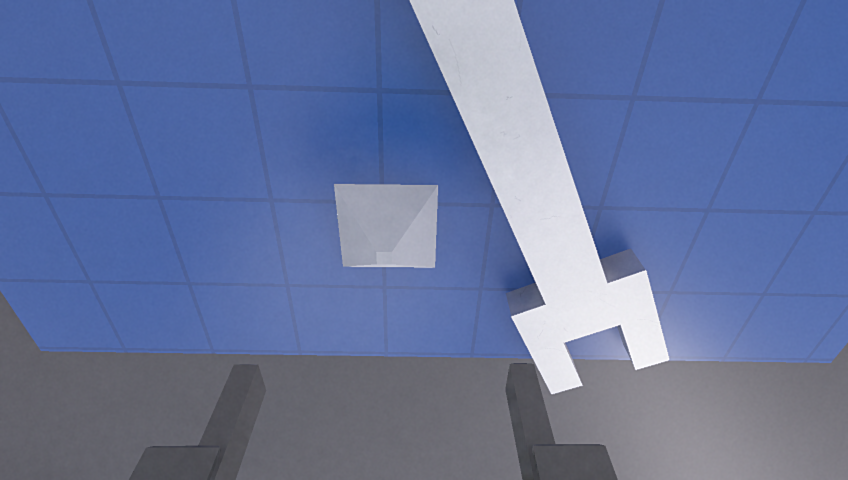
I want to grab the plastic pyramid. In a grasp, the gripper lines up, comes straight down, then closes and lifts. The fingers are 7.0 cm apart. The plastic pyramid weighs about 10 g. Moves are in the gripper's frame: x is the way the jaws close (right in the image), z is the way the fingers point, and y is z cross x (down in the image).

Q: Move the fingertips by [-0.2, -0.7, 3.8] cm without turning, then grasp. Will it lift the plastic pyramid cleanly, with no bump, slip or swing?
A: No
